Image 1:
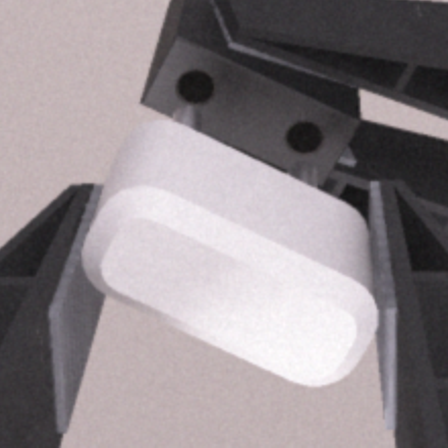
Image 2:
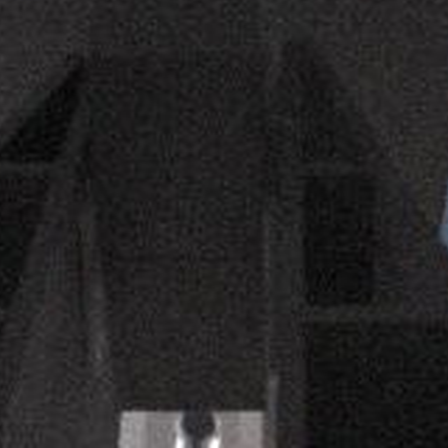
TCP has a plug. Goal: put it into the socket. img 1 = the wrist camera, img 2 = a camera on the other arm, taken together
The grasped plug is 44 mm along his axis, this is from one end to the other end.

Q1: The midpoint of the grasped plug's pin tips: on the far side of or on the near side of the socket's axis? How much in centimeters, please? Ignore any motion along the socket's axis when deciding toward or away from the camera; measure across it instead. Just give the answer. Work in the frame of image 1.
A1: Near side, 0.02 cm

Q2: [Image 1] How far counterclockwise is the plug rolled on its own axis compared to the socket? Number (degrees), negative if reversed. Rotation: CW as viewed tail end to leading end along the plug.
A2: -1

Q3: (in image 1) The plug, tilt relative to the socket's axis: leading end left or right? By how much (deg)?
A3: 0°

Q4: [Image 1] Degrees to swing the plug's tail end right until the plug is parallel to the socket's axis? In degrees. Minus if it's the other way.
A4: 0

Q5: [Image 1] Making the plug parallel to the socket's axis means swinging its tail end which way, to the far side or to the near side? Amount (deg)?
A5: Far side, 5°

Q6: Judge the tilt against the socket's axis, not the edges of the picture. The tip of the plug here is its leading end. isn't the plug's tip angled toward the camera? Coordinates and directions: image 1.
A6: no

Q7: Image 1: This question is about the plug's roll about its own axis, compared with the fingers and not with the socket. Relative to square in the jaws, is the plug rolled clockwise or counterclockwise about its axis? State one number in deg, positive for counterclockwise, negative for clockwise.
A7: -28
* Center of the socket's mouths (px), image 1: (250, 113)
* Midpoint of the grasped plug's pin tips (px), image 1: (245, 145)
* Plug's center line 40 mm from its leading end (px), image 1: (231, 281)
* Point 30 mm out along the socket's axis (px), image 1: (239, 216)
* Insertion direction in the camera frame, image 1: [0.00, -0.34, 0.94]
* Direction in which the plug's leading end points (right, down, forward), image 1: [-0.01, -0.26, 0.97]
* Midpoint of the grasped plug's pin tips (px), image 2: (201, 337)
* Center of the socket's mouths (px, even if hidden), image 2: (199, 266)
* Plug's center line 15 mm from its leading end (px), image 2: (193, 427)
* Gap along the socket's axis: 1.08 cm
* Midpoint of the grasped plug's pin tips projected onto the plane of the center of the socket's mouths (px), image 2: (198, 264)
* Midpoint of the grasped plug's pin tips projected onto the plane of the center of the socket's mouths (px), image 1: (249, 112)

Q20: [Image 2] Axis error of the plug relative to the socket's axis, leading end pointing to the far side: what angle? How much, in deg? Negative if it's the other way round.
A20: -2

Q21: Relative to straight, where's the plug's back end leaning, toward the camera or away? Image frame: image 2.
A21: It's leaning away from the camera.
